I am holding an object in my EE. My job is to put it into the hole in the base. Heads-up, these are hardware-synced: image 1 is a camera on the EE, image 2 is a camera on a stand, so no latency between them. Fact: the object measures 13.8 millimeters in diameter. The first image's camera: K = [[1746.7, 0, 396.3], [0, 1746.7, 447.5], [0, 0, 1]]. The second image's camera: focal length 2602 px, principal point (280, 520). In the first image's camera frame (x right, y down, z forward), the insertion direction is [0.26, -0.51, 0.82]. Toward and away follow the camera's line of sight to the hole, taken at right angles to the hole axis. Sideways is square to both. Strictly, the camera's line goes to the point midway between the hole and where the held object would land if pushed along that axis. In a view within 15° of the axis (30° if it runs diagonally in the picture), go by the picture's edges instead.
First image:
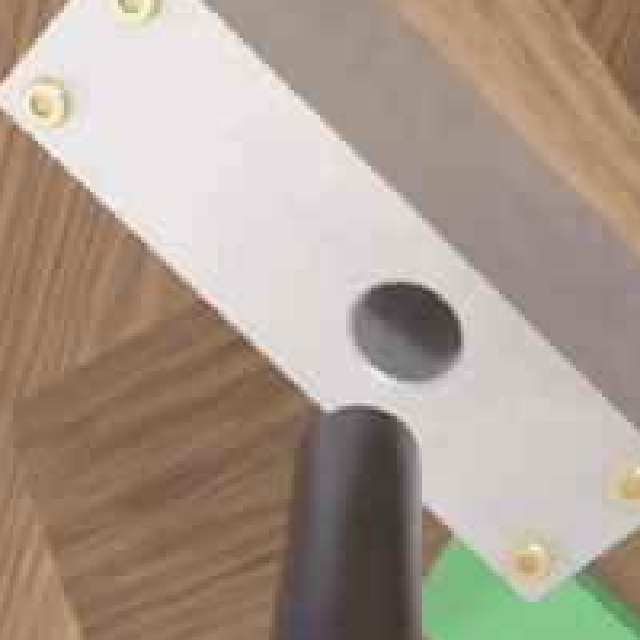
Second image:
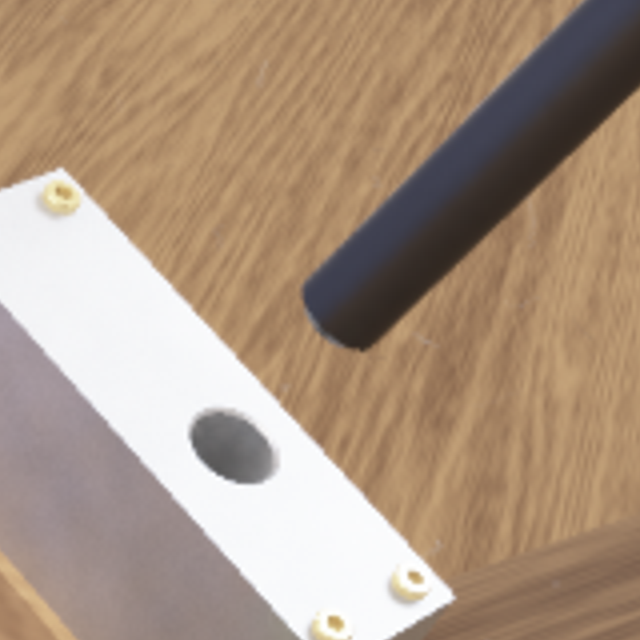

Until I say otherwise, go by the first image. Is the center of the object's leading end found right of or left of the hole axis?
Right
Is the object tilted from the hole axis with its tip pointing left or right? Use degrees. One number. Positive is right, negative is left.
-10
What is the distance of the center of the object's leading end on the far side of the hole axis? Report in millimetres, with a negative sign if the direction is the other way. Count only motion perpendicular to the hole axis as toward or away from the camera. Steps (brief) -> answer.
The first image: tip at (359, 454), hole at (405, 335)
The second image: tip at (330, 322), hole at (234, 445)
Let g be the gap along the axis, d the offset away from the first image's camera, and s the offset to the right in the first image
s ≈ 2.1 mm
In the first image it looks 14.0 mm out along the axis: 0.52 g + 0.85 d - 0.01 s = 14.0
In the second image it looks 22.7 mm out along the axis: 0.74 g - 0.67 d - 0.06 s = 22.7
Solving: g = 29.5 mm, d = -1.5 mm
Answer: -1.5
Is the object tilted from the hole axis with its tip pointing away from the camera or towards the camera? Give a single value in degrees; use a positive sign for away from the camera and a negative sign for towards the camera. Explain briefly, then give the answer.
Tip at (359, 454)
30 mm back along its center line: (349, 590)
If it were straight, that would be at (272, 612)
The difference has a component of 48.7 px towards the camera
At about 7.9 px/mm, that's 48.7 / 7.9 = 6.2 mm
Its rear end leans asin(6.2 / 30) = 12° that way, so its tip points away from the camera
Answer: 12
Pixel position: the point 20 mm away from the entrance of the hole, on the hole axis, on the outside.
(360, 414)
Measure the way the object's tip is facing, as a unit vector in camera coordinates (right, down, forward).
[0.01, -0.43, 0.90]
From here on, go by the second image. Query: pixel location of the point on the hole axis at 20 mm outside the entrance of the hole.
(287, 361)
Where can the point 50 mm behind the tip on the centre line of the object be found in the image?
(562, 92)
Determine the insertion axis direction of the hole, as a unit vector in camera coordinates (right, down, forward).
[-0.41, 0.60, 0.69]
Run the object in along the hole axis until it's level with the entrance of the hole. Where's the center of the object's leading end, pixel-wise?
(250, 447)
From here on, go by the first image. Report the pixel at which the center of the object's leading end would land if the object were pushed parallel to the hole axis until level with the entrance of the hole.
(425, 333)
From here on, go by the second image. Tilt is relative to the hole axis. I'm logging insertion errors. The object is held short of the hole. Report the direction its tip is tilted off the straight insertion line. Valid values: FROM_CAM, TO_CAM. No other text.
TO_CAM
